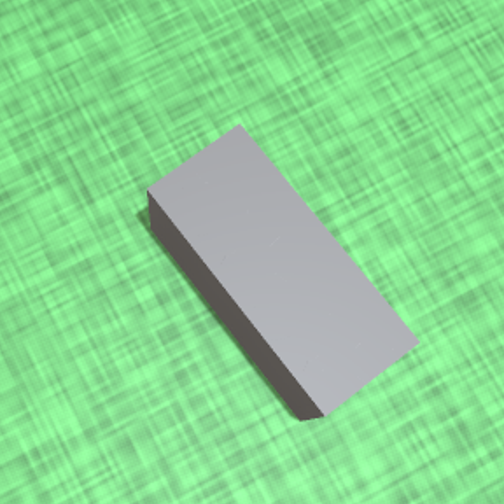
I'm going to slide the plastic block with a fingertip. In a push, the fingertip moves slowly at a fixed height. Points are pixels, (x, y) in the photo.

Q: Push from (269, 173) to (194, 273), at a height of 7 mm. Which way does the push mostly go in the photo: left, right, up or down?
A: down

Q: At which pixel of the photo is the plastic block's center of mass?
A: (271, 279)

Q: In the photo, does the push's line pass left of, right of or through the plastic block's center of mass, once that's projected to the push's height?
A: Left of it

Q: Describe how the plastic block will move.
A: It slides, and turns counterclockwise by about 45° (seen from above).
